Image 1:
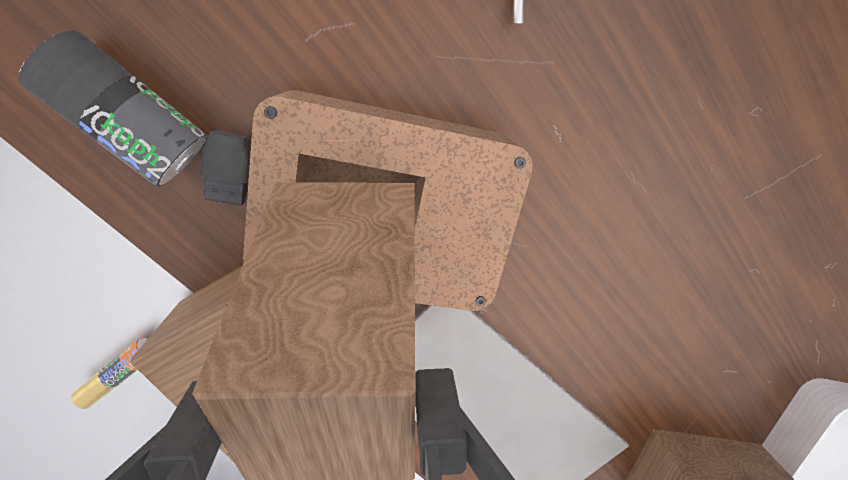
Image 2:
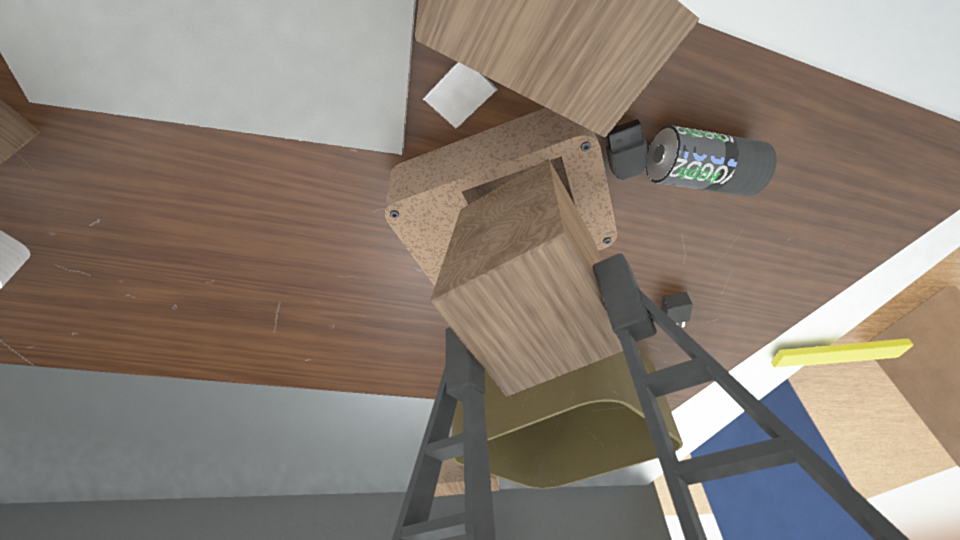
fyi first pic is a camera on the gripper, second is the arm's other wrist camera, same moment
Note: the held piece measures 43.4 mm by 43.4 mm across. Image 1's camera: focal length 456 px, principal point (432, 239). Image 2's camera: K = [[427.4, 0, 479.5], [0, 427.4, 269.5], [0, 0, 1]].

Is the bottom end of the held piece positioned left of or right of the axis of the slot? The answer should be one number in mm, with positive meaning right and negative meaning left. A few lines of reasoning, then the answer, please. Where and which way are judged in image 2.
Leading end at (528, 225), slot at (525, 211)
Gap along the axis ≈ 9.0 mm
Pushed straight in, it lands at (525, 211)
Its miss has a component of 0.3 px right
Scale that way ≈ 2.2 px/mm
Offset = 0.3 / 2.2 = 0.1 mm
Answer: 0.1
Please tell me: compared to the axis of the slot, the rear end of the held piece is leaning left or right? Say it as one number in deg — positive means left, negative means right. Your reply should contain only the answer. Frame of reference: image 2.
4
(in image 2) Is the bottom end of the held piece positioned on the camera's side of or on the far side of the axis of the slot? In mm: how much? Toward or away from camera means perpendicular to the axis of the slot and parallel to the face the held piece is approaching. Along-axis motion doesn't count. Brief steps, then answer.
Image 2: leading end at (528, 225), slot at (525, 211)
Image 1: leading end at (351, 233), slot at (354, 224)
Let g be the gap along the axis, d the offset away from image 2's camera, and s the offset to the right in image 2
s ≈ 0.1 mm
In image 2 it looks 5.9 mm out along the axis: 0.65 g + 0.76 d = 5.9
In image 1 it looks 3.1 mm out along the axis: 0.35 g - 0.93 d - 0.09 s = 3.1
Solving: g = 9.0 mm, d = 0.1 mm
Answer: Far side, 0.1 mm
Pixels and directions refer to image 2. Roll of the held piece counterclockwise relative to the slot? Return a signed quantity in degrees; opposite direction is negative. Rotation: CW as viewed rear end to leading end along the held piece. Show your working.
Across its leading end, its midline runs from (488, 246) to (570, 202)
Matched to the slot, that would run from (484, 238) to (574, 210)
So it's rolled about 12° counterclockwise
Answer: 12
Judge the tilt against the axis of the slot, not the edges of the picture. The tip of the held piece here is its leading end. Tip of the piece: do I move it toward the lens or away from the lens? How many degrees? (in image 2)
Toward the lens, 19°
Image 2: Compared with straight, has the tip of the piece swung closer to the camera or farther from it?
farther
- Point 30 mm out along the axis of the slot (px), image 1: (347, 258)
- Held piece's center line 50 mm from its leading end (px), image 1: (333, 355)
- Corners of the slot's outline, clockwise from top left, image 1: (298, 153), (425, 177), (402, 286), (285, 269)
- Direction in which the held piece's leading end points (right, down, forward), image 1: [-0.03, -0.66, 0.75]
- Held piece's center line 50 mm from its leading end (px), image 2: (530, 283)
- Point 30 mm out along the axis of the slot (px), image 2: (534, 258)
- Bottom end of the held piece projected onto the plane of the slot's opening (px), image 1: (353, 224)
